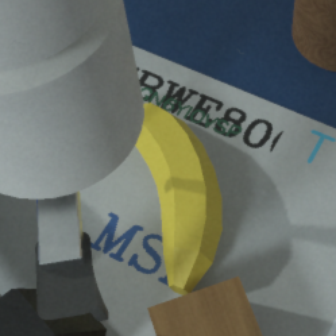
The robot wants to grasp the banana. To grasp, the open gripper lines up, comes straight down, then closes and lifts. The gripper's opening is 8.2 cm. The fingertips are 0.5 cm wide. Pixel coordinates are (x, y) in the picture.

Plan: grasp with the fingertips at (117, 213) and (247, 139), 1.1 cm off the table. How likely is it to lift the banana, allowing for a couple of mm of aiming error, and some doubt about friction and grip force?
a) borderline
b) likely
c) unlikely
b
